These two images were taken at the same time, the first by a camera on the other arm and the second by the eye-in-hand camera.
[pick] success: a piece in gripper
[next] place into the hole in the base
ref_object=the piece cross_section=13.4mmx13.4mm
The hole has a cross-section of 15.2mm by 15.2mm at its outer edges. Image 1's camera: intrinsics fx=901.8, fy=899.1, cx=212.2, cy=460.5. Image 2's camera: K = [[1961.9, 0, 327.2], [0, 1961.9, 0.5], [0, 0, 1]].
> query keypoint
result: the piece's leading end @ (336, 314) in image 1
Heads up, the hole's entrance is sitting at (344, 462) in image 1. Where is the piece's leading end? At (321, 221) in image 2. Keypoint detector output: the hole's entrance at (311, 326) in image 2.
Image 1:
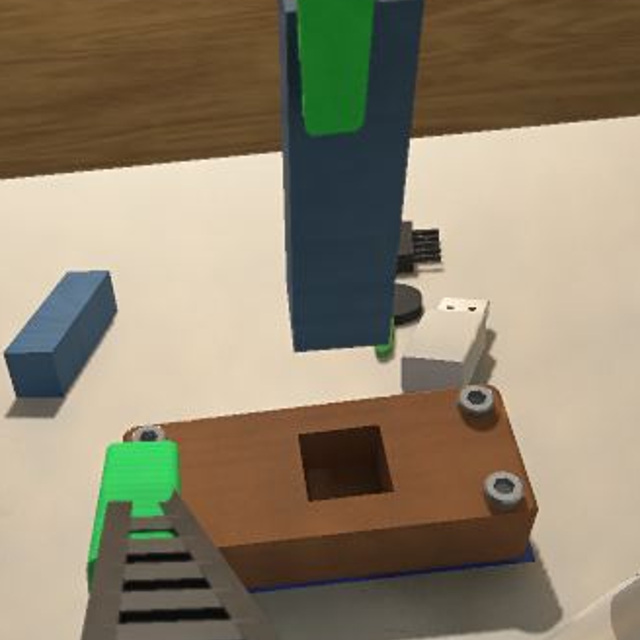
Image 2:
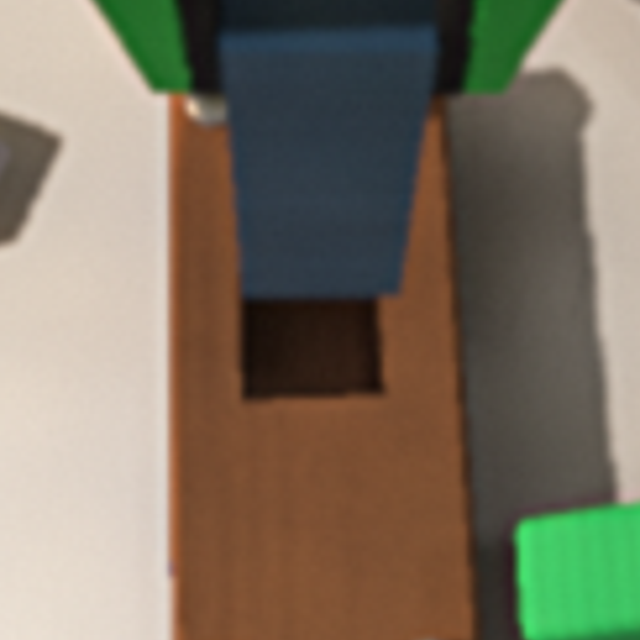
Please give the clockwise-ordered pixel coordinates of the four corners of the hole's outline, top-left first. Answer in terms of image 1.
(297, 434), (379, 424), (394, 491), (308, 501)
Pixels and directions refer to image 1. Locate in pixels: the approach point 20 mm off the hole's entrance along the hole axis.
(345, 391)
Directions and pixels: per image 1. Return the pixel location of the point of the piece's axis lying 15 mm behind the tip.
(338, 234)
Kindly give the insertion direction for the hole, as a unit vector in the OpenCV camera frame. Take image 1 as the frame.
[0.11, 0.58, 0.81]
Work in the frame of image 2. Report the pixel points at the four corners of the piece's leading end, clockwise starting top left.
(244, 148), (397, 149), (400, 296), (241, 296)
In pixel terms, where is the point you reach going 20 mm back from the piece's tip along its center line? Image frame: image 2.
(323, 133)
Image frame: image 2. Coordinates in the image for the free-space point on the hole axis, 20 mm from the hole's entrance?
(310, 269)
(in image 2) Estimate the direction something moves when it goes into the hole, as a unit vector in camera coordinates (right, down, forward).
[0.00, 0.42, 0.91]
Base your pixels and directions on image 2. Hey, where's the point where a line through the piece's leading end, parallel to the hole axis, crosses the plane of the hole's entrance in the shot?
(322, 341)
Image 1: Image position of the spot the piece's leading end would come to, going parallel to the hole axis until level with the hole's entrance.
(336, 467)
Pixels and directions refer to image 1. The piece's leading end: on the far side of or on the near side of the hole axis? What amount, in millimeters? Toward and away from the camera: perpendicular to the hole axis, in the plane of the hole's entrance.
1.3 mm to the near side
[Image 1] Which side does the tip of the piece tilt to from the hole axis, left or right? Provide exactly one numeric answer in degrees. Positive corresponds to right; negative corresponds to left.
-1
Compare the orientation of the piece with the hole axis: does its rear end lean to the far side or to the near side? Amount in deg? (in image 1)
1 degree to the near side
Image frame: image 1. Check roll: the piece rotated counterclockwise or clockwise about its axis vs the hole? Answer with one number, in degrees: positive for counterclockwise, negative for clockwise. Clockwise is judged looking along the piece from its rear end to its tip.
-2
